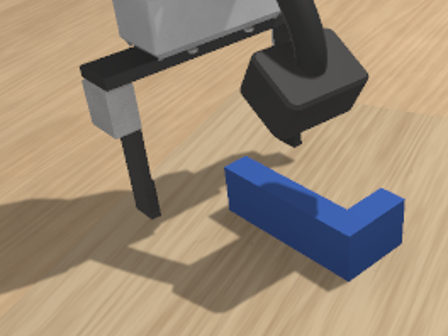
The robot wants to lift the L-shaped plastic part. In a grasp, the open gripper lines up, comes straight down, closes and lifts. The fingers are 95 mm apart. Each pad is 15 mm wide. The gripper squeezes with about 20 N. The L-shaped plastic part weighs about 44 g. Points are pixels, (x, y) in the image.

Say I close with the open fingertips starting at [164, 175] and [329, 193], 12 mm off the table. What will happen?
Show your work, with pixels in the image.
Way in: clear.
The fingers overlap it by 16 mm from their tips.
They meet a corner or a slope.
That's too steep for friction to hold.
Answer: It slips out as the fingers close.
